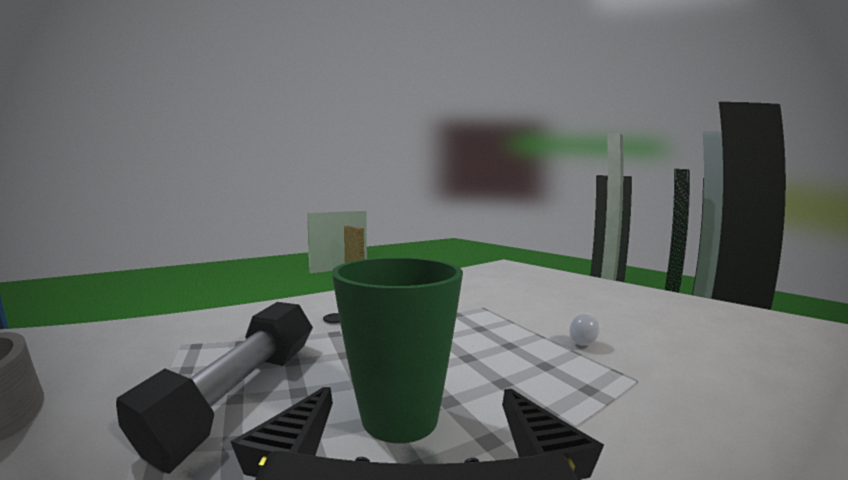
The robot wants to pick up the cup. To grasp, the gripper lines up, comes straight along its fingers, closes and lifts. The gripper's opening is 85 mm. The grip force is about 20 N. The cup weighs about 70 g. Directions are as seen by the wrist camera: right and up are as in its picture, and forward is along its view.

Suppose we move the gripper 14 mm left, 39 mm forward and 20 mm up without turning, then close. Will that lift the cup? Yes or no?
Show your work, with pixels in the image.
Open fingertips: (324, 335) and (467, 339)
Their height above the table: 65 mm
Way in: clear.
The fingers overlap it by 28 mm from their tips.
Width at the pads: 64 mm
Once gripped, the pads press on it about 10° from head-on.
Weight: about 70 g
Center of mass: (398, 355)
The pads can hold that.
Answer: Yes

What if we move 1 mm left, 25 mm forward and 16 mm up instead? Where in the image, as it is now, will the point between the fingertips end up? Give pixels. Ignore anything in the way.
(416, 352)

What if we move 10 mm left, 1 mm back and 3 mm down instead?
(396, 405)
